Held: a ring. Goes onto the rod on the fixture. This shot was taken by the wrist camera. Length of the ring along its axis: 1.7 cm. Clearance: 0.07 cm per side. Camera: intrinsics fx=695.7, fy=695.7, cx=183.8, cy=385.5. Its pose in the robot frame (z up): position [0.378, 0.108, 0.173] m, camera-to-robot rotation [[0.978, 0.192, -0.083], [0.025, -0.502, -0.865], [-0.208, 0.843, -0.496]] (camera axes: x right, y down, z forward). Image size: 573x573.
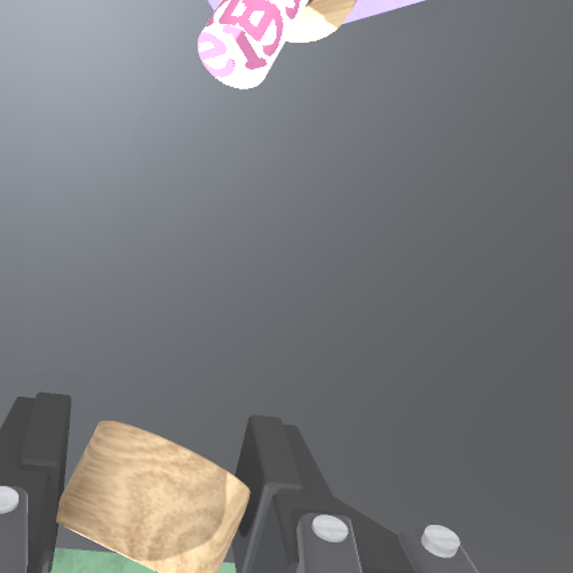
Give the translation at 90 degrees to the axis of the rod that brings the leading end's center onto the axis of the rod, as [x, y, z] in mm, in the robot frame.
[-18.1, 20.4, -0.8]
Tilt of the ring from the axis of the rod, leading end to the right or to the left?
Left
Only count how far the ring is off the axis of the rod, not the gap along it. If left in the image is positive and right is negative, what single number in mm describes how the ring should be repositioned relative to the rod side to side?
+22.8 mm
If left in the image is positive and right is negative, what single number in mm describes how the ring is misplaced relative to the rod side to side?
-22.8 mm
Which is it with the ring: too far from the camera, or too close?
Too far from the camera, 15.0 mm.
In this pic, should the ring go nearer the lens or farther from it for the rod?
Nearer
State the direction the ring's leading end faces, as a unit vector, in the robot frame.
[0.22, 0.23, -0.95]
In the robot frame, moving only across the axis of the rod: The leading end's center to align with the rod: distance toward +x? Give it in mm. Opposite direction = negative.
-18.1
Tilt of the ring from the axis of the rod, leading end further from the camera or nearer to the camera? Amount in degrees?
2 deg nearer
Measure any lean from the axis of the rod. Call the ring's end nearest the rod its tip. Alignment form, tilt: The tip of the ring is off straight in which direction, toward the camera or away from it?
The tip is off straight by 2° toward the camera.
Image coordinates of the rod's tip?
[232, 57]
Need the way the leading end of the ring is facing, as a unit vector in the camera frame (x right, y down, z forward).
[0.42, -0.87, 0.26]
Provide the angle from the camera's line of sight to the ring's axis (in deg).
81
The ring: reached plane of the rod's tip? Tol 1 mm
No
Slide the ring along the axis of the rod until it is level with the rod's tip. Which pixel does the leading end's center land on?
[318, 175]
